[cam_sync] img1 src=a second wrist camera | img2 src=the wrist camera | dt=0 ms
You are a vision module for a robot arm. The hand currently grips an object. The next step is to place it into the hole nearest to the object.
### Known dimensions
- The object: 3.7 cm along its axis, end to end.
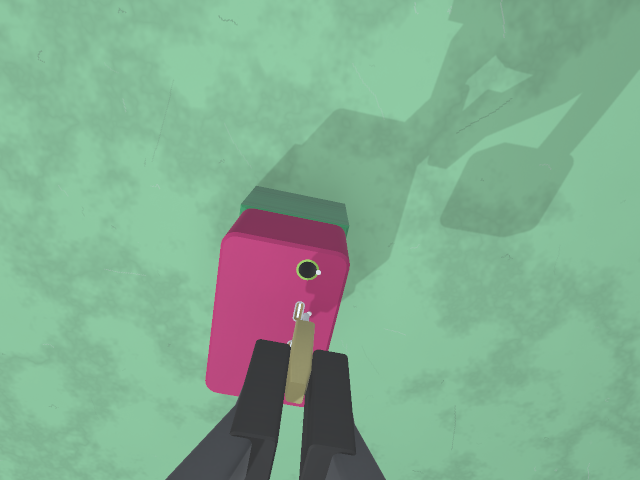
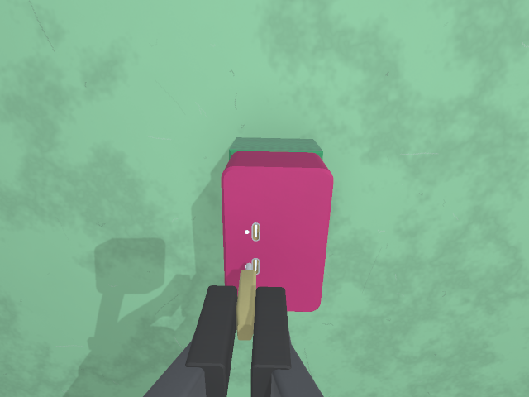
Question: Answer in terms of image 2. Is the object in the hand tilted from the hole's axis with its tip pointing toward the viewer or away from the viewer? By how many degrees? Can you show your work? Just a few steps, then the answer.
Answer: Tip at (249, 269)
30 mm back along its center line: (245, 316)
If it were straight, that would be at (244, 316)
The difference has a component of 0.8 px away from the viewer
At about 2.1 px/mm, that's 0.8 / 2.1 = 0.4 mm
Its rear end leans asin(0.4 / 30) = 1° that way, so its tip points toward the viewer
Final answer: Toward, 1 degree

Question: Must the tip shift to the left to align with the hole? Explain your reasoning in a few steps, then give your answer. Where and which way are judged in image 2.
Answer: Tip at (249, 269), hole at (255, 266)
Gap along the axis ≈ 4.5 mm
Pushed straight in, it lands at (249, 264)
Its miss has a component of 6.1 px to the left
Scale that way ≈ 2.06 px/mm
Offset = 6.1 / 2.06 = 3.0 mm
Final answer: No

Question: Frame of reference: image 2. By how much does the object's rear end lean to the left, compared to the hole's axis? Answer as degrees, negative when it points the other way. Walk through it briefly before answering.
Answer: Tip at (249, 269)
30 mm back along its center line: (245, 316)
If it were straight, that would be at (244, 316)
The difference has a component of 1.7 px to the right
At about 2.65 px/mm, that's 1.7 / 2.65 = 0.6 mm
Its rear end leans asin(0.6 / 30) = 1° that way, so its tip points to the left
Final answer: -1
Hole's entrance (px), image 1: (298, 311)
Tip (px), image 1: (304, 321)
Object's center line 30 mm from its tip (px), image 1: (297, 375)
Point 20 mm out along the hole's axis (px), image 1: (294, 343)
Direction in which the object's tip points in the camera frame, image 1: [0.03, -0.34, 0.94]
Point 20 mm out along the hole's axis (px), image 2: (253, 293)
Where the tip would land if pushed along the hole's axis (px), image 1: (305, 315)

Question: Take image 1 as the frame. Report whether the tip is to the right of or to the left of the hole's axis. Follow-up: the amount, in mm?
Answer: Right, 2.8 mm
